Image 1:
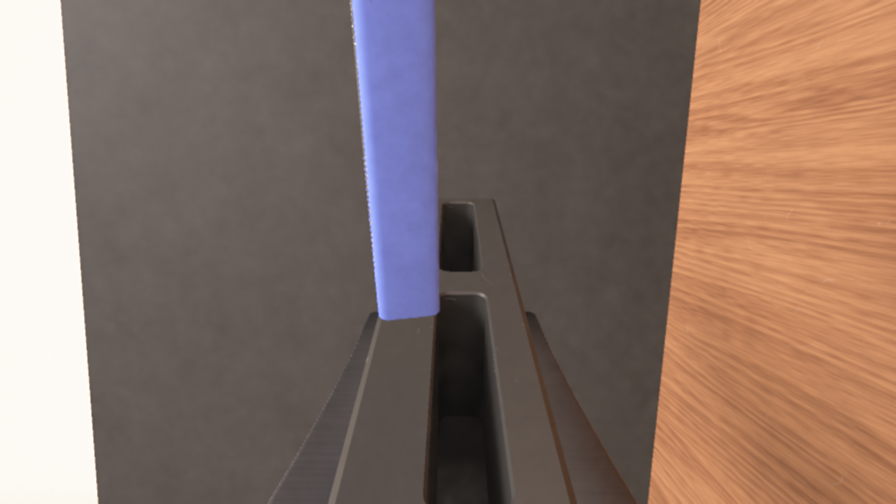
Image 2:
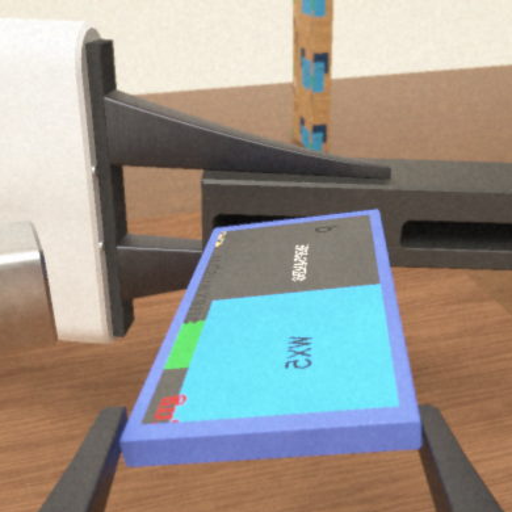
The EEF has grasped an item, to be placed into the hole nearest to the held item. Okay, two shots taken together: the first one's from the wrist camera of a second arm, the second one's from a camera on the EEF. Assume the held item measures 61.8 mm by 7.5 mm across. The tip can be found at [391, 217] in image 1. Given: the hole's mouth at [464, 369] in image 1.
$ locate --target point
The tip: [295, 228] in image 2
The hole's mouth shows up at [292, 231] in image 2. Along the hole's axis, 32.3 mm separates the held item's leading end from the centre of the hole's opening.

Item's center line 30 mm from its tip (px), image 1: [379, 30]
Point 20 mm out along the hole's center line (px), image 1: [465, 280]
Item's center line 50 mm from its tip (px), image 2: [288, 285]
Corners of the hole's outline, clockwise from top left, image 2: [213, 214], [372, 219], [368, 247], [213, 242]
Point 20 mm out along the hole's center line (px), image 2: [293, 248]
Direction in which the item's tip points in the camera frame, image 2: [0.09, -0.49, 0.87]
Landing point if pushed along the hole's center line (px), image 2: [292, 200]
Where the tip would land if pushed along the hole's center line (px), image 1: [398, 370]
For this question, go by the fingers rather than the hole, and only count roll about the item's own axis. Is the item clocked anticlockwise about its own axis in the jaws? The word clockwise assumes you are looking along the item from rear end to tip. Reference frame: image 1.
Yes
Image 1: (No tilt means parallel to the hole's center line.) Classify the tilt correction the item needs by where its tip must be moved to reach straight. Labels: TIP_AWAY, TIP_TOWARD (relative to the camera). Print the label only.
TIP_TOWARD
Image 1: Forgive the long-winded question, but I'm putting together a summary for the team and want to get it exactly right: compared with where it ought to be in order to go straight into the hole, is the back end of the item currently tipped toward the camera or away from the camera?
Toward
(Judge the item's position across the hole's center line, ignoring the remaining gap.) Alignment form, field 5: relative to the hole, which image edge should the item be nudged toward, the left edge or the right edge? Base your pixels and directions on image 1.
Right edge
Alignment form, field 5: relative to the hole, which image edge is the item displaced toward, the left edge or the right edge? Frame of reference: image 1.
Left edge
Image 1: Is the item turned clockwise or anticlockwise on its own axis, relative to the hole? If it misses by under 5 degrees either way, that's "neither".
Anticlockwise
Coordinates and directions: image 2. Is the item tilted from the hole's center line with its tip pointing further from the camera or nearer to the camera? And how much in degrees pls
Further, 1 degree
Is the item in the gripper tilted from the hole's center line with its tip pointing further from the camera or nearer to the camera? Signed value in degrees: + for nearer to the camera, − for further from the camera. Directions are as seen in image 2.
-1
